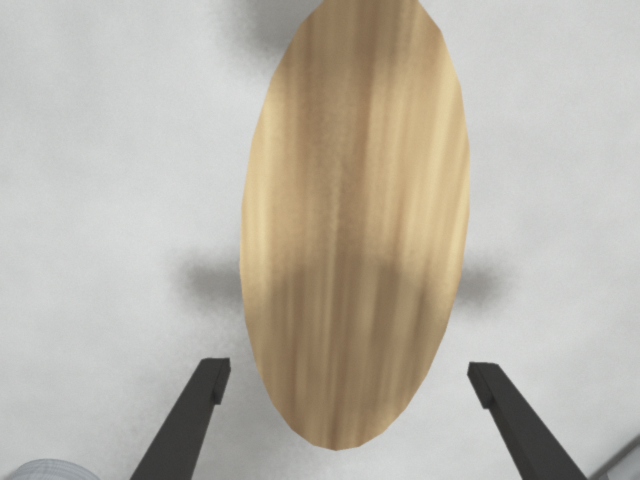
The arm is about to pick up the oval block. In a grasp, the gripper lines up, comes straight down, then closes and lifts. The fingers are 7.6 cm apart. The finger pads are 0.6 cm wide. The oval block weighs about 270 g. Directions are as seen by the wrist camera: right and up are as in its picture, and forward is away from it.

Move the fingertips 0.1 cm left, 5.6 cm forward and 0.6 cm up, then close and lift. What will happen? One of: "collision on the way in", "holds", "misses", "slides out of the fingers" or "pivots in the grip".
holds

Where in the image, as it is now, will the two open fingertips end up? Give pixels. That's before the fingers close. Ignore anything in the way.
(255, 313) and (419, 316)

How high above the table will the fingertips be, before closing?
0.9 cm

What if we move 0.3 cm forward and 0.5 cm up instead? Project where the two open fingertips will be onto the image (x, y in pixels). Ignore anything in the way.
(232, 344) and (464, 348)

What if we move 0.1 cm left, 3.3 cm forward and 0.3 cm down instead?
(247, 346) and (435, 349)

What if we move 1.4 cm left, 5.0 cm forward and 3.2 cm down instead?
(224, 399) and (393, 401)

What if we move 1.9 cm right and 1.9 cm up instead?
(289, 303) and (526, 307)

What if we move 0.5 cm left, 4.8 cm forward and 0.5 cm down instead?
(245, 340) and (416, 343)

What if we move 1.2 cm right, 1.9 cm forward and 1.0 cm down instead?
(273, 375) and (479, 378)
